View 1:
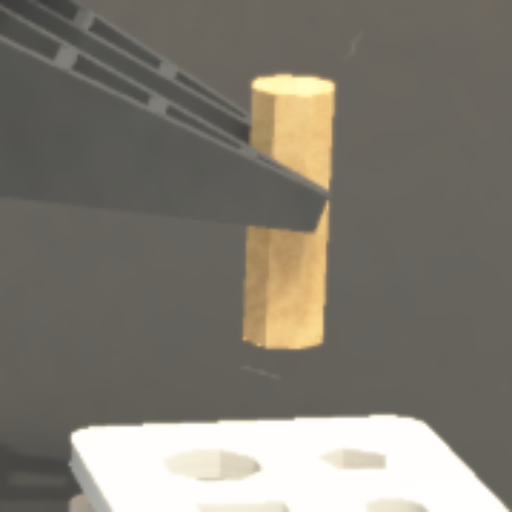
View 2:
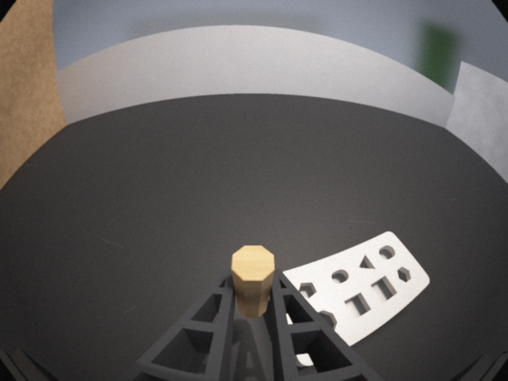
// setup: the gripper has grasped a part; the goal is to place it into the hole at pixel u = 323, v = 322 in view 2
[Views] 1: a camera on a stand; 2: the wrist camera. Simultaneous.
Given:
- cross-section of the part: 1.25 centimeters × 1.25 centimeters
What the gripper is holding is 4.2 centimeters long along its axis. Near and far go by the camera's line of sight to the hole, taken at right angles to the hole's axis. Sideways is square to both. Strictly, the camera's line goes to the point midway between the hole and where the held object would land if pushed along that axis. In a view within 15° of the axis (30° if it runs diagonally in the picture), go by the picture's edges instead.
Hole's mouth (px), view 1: (212, 464)
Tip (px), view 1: (282, 338)
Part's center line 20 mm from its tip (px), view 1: (287, 217)
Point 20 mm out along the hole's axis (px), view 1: (216, 337)
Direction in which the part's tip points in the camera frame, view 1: [-0.01, 0.97, 0.26]
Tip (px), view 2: (252, 306)
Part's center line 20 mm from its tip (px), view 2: (252, 290)
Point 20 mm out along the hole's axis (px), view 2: (337, 311)
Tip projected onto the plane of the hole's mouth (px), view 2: (252, 311)
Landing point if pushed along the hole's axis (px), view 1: (280, 393)
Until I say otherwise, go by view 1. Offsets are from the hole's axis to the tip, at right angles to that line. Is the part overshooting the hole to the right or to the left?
right
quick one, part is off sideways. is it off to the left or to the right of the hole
to the right
